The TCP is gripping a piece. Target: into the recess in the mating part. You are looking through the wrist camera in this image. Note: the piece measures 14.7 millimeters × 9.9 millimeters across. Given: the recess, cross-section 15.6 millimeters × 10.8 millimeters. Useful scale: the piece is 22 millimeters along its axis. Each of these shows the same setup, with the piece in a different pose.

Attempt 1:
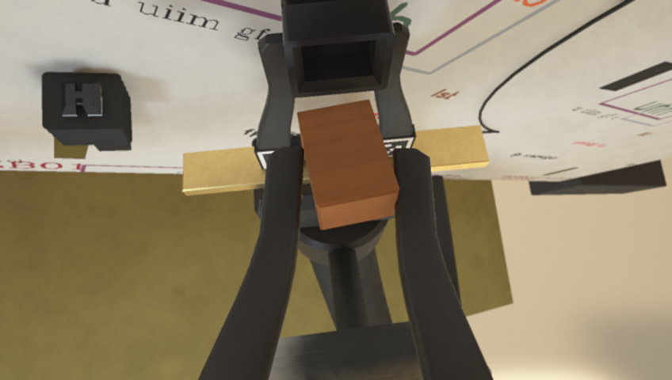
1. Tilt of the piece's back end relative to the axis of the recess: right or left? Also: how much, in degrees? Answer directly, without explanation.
Right, 7°

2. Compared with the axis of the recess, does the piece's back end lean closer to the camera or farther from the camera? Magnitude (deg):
Closer, 5°

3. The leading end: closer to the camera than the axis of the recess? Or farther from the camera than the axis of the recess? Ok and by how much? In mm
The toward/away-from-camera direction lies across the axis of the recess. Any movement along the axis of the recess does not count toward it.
Farther, 2.3 mm
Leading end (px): (333, 120)
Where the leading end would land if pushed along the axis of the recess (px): (328, 77)
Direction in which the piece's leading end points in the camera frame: [-0.20, -0.85, 0.48]

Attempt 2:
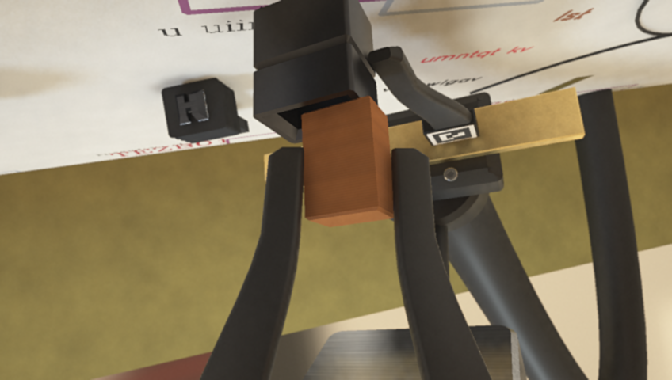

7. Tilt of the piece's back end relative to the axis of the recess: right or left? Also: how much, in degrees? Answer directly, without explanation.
0°

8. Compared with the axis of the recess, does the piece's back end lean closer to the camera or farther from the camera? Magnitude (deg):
0°

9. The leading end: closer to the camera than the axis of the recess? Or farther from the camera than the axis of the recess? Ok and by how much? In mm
Closer, 2.9 mm
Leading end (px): (344, 113)
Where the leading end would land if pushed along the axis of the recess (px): (344, 112)
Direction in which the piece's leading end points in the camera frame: [-0.05, -0.97, 0.26]

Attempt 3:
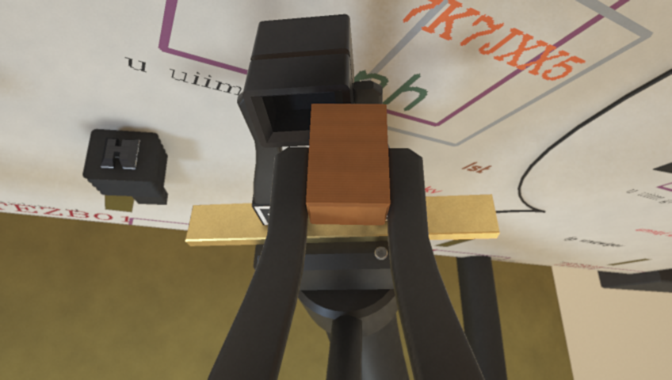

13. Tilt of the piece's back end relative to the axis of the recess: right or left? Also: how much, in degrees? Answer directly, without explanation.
Right, 1°

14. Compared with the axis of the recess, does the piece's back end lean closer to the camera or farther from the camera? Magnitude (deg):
Farther, 10°

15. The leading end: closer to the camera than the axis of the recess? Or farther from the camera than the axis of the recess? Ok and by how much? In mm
Closer, 4.3 mm
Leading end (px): (348, 117)
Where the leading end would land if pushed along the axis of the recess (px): (348, 107)
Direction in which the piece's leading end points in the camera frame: [0.03, -0.91, 0.41]

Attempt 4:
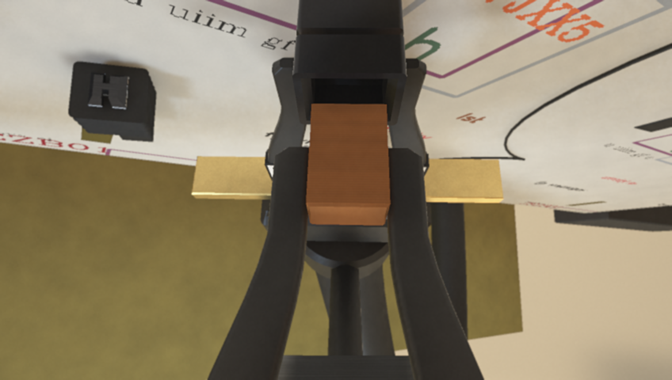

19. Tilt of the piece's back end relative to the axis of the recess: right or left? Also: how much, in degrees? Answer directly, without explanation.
0°

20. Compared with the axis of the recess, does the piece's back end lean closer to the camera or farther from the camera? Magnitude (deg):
0°

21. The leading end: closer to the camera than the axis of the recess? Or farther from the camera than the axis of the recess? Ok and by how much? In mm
0.0 mm
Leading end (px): (348, 117)
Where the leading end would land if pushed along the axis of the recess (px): (348, 101)
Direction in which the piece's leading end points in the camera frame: [0.03, -0.91, 0.41]

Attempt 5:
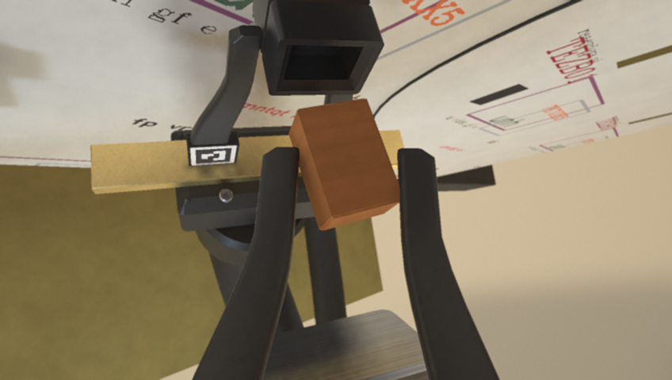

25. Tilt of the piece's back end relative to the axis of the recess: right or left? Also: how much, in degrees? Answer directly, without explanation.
Right, 5°

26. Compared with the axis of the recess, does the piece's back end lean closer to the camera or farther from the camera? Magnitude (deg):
Farther, 8°

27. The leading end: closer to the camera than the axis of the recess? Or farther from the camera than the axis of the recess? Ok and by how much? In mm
Closer, 0.8 mm
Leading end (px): (326, 114)
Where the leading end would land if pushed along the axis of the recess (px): (314, 70)
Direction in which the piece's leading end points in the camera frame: [-0.31, -0.93, 0.22]

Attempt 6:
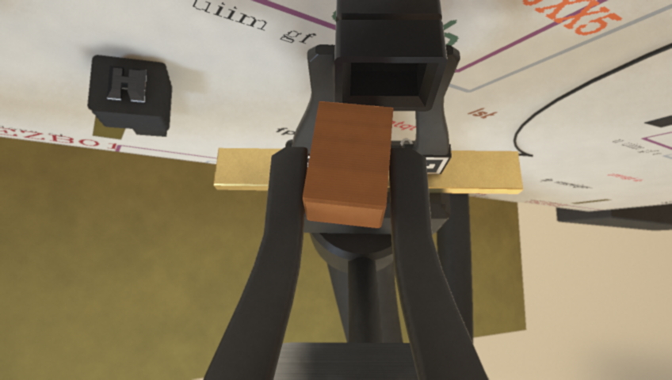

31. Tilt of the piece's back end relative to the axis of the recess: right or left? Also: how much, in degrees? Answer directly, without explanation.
Left, 6°

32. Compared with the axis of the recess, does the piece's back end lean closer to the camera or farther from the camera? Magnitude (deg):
Closer, 1°
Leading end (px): (355, 117)
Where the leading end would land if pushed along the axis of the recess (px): (355, 86)
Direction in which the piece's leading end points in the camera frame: [0.12, -0.90, 0.42]

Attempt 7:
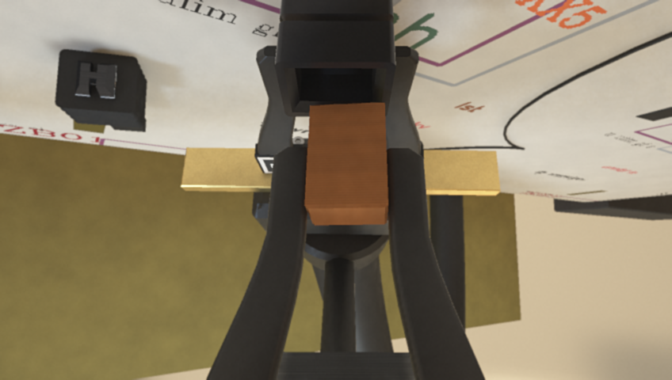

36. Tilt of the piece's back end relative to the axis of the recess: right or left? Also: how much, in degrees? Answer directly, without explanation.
0°

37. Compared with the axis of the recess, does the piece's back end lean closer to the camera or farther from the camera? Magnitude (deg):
0°

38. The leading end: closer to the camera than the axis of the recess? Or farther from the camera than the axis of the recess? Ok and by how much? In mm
Farther, 4.1 mm
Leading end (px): (348, 116)
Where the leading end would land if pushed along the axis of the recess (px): (348, 104)
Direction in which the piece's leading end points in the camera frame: [0.02, -0.92, 0.39]

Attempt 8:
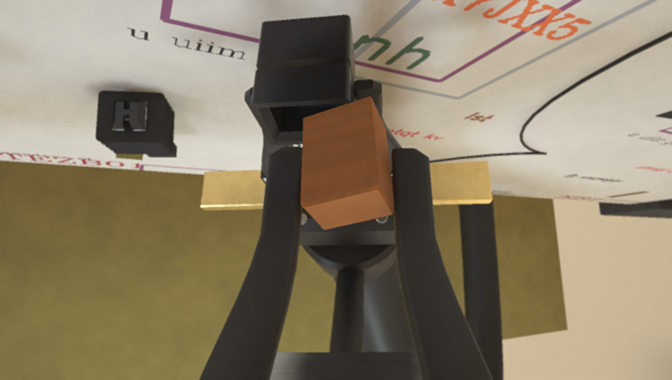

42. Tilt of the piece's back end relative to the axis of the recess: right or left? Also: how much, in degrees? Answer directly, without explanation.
Right, 2°

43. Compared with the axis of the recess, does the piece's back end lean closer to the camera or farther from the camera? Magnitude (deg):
Closer, 9°

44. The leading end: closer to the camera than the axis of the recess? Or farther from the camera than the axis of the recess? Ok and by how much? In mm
Closer, 9.8 mm
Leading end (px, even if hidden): (345, 121)
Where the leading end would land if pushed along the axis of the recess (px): (345, 99)
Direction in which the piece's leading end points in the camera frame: [-0.01, -0.83, 0.55]
